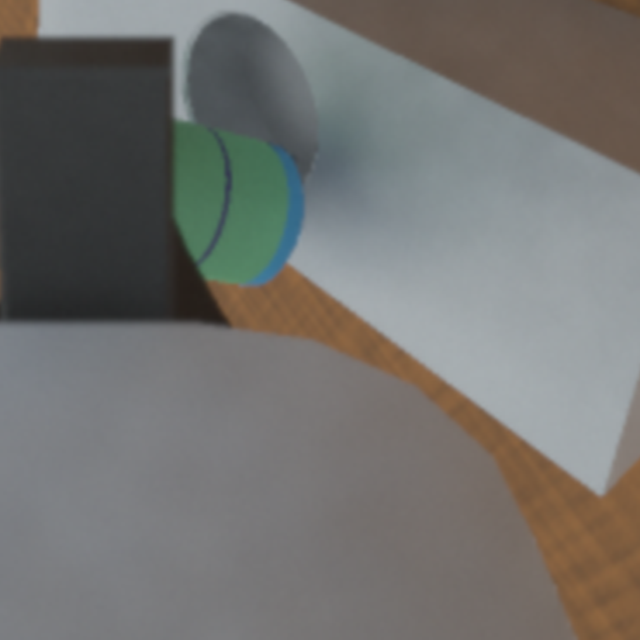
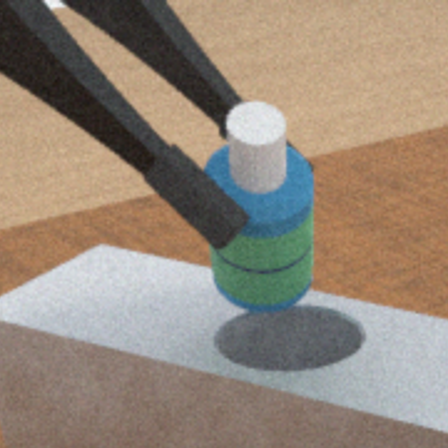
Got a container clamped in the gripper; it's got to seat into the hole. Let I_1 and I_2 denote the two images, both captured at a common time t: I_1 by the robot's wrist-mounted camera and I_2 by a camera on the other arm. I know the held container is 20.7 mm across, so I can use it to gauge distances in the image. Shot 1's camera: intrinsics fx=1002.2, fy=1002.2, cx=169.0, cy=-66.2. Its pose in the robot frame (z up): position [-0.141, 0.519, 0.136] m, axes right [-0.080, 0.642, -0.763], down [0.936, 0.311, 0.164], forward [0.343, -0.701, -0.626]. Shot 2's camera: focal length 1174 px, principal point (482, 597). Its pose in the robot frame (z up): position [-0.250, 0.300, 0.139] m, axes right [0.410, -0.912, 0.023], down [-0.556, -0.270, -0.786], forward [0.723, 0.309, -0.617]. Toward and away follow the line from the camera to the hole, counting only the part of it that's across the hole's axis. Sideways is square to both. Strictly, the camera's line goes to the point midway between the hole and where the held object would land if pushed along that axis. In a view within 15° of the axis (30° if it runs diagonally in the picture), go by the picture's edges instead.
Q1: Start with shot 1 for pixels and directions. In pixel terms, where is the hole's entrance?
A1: (244, 105)

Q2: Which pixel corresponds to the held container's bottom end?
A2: (268, 215)

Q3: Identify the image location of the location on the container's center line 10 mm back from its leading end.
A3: (213, 203)

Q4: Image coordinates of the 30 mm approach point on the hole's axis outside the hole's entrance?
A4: (91, 164)

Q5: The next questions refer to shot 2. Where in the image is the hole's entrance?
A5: (290, 336)

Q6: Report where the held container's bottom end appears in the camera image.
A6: (263, 278)

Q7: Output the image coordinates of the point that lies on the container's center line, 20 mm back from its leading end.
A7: (260, 212)

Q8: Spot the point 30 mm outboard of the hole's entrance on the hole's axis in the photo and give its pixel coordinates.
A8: (278, 189)

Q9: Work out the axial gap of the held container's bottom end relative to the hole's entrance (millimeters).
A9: 5.9

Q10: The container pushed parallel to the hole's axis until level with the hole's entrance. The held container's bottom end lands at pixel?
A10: (265, 304)

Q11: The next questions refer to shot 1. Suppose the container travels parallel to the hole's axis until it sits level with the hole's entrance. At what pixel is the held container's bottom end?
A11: (295, 202)

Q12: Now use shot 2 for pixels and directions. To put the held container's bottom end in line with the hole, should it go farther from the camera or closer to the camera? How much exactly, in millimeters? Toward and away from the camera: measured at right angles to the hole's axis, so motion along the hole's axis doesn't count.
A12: 15.9 mm closer

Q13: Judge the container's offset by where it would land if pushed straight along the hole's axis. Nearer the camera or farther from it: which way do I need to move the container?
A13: Nearer the camera.

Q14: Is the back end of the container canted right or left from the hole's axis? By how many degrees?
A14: 2 deg right

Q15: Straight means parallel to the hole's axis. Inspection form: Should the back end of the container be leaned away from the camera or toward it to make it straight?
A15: The back end should be leaned 29° away from the camera.

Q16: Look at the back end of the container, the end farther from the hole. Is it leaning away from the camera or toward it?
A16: Toward it
